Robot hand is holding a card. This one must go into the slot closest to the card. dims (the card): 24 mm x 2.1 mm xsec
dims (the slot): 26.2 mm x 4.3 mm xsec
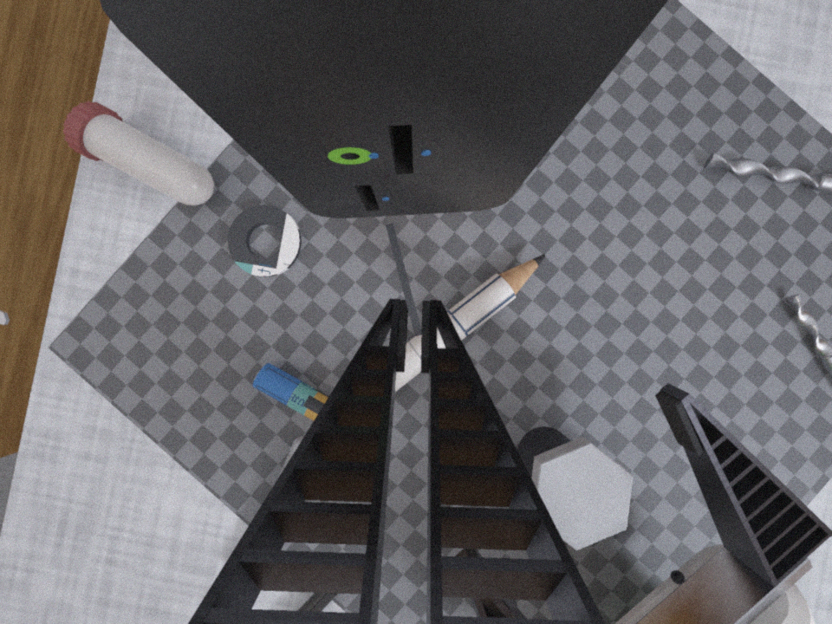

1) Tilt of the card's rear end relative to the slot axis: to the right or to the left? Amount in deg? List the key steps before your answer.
Leading end at (391, 232)
30 mm back along its center line: (417, 327)
If it were straight, that would be at (397, 330)
The difference has a component of 19.9 px to the right
At about 3.27 px/mm, that's 19.9 / 3.27 = 6.1 mm
Its rear end leans asin(6.1 / 30) = 12° that way, so its leading end points to the left
Answer: 12° right
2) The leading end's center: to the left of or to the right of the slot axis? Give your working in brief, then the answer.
Leading end at (391, 232), slot at (368, 199)
Gap along the axis ≈ 8.3 mm
Pushed straight in, it lands at (390, 205)
Its miss has a component of 21.6 px to the right
Scale that way ≈ 3.38 px/mm
Offset = 21.6 / 3.38 = 6.4 mm
Answer: right
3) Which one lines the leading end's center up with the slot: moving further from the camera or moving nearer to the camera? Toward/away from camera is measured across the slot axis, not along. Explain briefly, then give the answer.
Leading end at (391, 232), slot at (368, 199)
Gap along the axis ≈ 8.3 mm
Pushed straight in, it lands at (390, 205)
Its miss has a component of 6.8 px further from the camera
Scale that way ≈ 0.91 px/mm
Offset = 6.8 / 0.91 = 7.5 mm
Answer: nearer
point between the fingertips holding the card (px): (415, 308)
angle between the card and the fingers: 50°
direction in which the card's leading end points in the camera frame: [-0.26, -0.97, 0.01]
